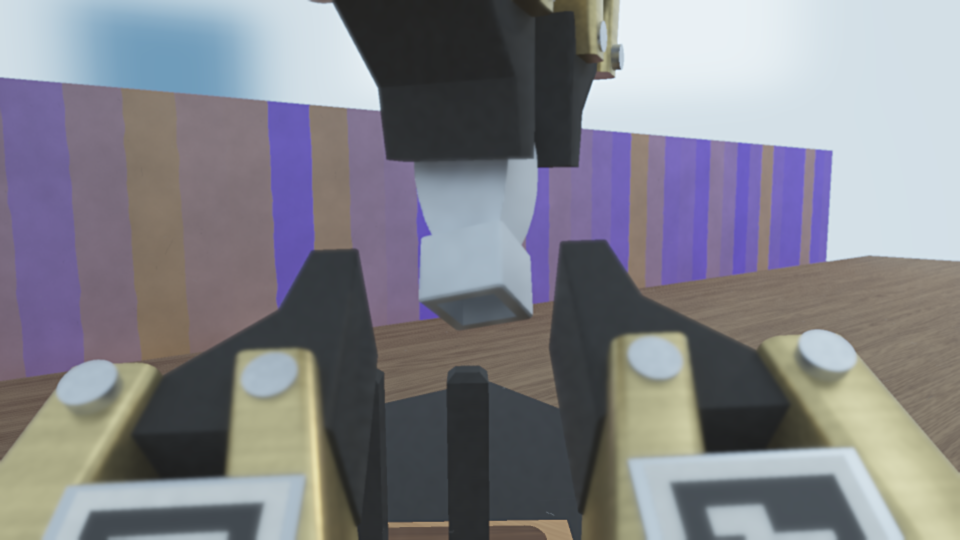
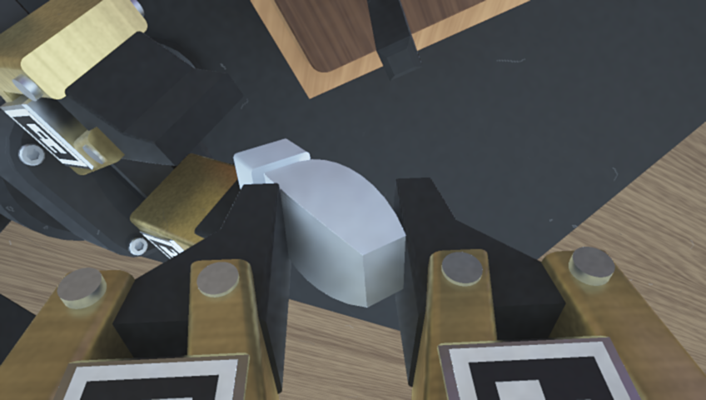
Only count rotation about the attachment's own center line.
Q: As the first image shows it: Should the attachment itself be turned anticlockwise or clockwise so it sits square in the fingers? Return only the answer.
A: Anticlockwise
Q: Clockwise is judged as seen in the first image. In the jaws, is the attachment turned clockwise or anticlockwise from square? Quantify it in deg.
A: Clockwise, 4°
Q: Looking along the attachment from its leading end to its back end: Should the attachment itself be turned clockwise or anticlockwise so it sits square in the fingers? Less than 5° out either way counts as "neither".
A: neither
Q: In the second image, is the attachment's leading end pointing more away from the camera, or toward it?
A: Away
